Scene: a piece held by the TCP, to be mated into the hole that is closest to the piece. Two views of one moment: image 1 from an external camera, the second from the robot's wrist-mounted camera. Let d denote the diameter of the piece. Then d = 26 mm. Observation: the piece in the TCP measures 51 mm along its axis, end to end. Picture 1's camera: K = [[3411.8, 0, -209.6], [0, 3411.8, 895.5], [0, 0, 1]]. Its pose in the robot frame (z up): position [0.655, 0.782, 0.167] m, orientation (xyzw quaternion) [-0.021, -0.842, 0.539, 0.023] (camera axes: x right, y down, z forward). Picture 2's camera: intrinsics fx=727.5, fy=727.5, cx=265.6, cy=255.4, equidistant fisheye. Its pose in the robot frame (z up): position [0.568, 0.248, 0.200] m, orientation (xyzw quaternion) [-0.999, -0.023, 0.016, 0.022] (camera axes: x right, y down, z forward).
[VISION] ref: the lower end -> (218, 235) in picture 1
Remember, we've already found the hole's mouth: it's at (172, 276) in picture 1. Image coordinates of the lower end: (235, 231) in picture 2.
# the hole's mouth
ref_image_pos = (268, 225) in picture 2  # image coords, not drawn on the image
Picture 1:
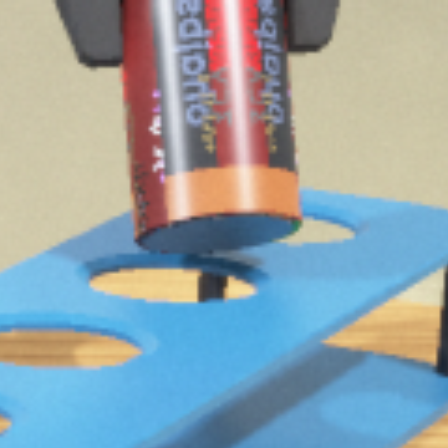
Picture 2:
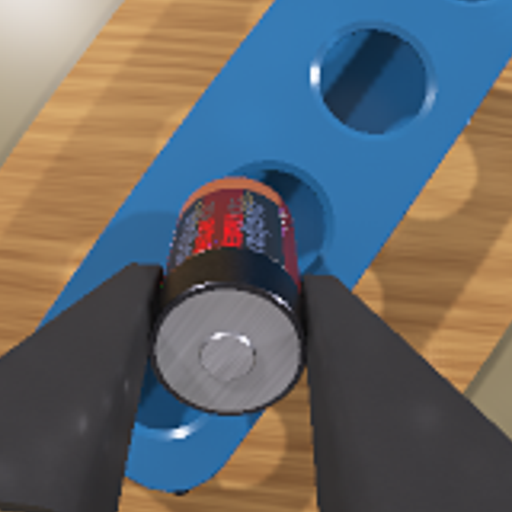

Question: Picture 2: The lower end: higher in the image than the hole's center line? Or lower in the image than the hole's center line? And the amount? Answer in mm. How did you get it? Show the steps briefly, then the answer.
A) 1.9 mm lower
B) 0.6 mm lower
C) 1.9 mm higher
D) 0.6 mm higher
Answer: Lower end at (235, 231), hole at (268, 225)
Gap along the axis ≈ 5.9 mm
Pushed straight in, it lands at (237, 233)
Its miss has a component of 8.1 px down in the image
Scale that way ≈ 4.32 px/mm
Offset = 8.1 / 4.32 = 1.9 mm
=> A

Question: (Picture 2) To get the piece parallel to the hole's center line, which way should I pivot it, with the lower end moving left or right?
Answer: right

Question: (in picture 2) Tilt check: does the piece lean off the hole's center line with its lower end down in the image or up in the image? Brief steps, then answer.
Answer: Lower end at (235, 231)
50 mm back along its center line: (227, 354)
If it were straight, that would be at (211, 206)
The difference has a component of 147.6 px down in the image
At about 6.36 px/mm, that's 147.6 / 6.36 = 23.2 mm
Its top leans asin(23.2 / 50) = 28° that way, so its lower end points up in the image
=> up
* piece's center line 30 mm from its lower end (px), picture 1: (202, 45)
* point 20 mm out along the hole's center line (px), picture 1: (180, 148)
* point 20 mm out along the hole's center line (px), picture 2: (266, 217)
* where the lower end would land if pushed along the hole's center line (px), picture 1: (215, 272)
